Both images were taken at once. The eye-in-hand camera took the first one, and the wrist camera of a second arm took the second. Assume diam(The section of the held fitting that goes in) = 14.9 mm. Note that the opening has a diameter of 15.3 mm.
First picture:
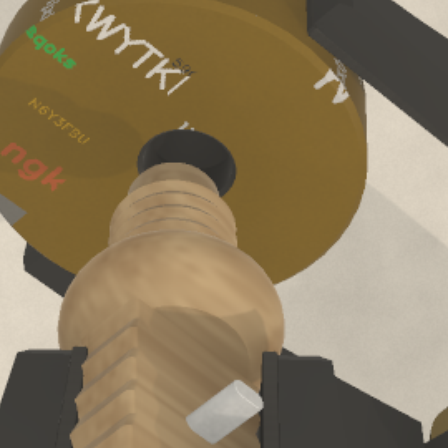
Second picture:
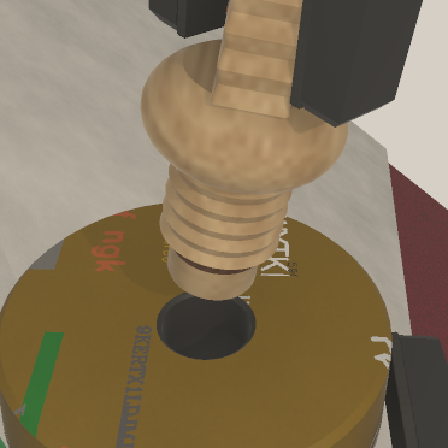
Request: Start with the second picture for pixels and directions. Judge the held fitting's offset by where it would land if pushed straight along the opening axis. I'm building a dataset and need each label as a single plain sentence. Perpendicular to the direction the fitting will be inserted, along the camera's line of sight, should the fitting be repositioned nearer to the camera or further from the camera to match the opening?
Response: It should be repositioned nearer to the camera.

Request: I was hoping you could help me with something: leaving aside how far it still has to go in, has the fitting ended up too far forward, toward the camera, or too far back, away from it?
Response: back

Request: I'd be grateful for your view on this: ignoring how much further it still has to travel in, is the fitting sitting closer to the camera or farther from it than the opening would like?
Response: farther

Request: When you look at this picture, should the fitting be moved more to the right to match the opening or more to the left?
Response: left

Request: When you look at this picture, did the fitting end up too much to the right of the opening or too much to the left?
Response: right

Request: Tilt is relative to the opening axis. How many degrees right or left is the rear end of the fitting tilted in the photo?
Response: 9° right.

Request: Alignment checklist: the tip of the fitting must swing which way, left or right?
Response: right

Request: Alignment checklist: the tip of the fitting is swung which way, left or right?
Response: left
